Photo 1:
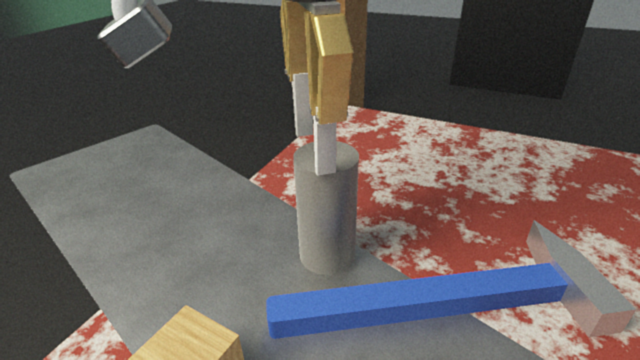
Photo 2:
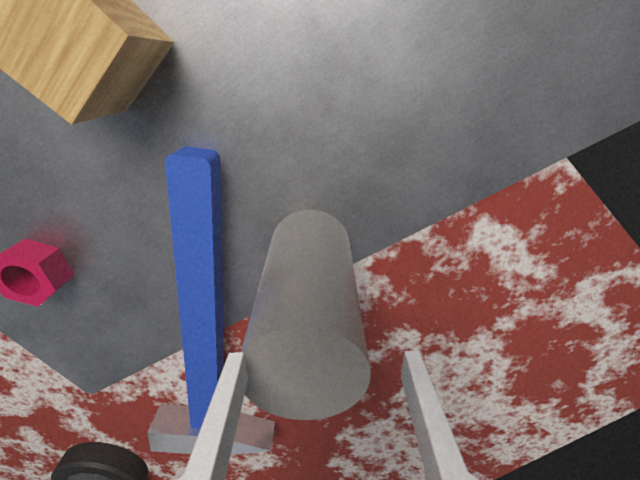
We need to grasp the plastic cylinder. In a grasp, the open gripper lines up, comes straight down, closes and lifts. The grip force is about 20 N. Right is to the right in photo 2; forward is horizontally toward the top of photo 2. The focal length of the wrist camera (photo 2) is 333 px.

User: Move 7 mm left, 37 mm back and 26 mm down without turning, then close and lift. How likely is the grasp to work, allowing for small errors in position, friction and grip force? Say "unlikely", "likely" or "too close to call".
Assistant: unlikely

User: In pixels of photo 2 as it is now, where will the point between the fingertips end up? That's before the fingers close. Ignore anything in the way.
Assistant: (309, 376)

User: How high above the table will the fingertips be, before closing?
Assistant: 87 mm

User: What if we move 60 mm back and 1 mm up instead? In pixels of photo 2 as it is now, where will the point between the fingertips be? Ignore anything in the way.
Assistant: (323, 455)

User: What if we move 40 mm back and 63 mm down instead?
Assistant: (323, 329)

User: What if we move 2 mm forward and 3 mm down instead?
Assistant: (324, 356)

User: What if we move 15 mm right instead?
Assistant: (363, 365)

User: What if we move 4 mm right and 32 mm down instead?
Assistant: (331, 311)

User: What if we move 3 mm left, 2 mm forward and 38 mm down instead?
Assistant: (316, 301)

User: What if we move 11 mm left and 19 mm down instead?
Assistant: (299, 331)

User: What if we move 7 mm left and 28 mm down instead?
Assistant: (308, 317)
